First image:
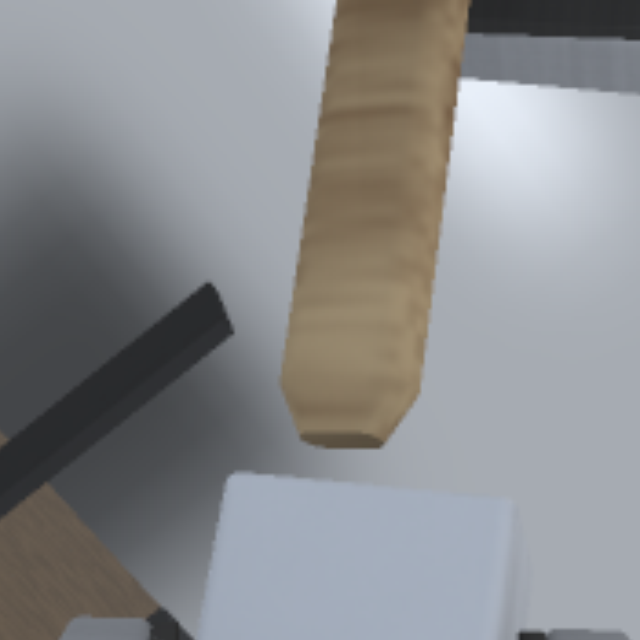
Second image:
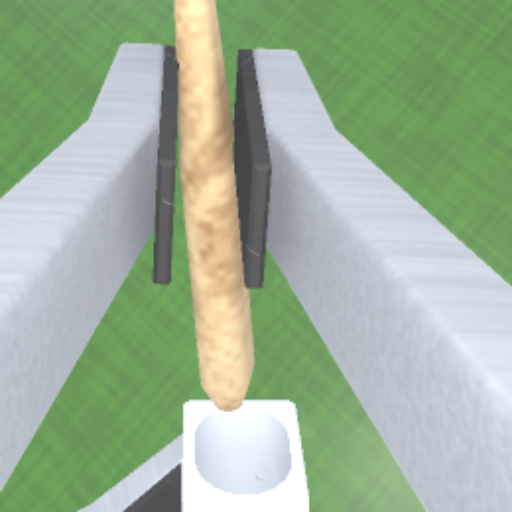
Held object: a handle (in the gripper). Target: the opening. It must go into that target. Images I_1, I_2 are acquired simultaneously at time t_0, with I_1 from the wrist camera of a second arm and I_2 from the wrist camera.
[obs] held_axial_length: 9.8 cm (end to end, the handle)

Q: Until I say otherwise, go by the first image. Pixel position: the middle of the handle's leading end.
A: (341, 440)
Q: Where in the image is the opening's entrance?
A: (385, 522)
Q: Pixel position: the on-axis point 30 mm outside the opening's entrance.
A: (443, 156)
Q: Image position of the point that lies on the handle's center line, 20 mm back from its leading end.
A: (376, 187)
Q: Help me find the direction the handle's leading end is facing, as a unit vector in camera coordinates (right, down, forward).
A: [-0.15, 0.95, -0.27]
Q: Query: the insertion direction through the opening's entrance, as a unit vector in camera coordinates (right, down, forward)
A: [-0.18, 0.93, -0.34]
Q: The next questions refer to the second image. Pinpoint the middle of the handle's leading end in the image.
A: (230, 396)
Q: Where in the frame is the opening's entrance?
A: (242, 448)
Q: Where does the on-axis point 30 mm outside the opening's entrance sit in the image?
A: (241, 255)
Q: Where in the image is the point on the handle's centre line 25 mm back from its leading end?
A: (215, 236)
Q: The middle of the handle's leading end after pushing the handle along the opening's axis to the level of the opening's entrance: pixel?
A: (230, 428)
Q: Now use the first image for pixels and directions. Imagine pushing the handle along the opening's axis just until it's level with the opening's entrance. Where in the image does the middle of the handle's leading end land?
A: (329, 510)
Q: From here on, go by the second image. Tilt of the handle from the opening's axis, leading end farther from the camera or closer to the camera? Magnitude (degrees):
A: 1° closer
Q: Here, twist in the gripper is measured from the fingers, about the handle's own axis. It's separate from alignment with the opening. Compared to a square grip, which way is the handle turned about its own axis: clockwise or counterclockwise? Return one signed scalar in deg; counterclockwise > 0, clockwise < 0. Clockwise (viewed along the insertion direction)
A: -14
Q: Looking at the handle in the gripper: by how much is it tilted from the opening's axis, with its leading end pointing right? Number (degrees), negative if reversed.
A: 4
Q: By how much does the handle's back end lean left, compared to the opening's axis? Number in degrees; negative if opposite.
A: 4
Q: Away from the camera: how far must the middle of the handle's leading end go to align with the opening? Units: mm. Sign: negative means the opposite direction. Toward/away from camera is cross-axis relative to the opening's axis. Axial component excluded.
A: -3.8
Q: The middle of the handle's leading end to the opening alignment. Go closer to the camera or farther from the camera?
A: closer
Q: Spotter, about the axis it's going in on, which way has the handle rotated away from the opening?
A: Clockwise
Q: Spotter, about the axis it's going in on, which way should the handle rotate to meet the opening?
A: Counterclockwise
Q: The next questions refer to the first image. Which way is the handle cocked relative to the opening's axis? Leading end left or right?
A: right
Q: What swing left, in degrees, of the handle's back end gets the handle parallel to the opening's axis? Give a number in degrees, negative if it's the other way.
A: -2
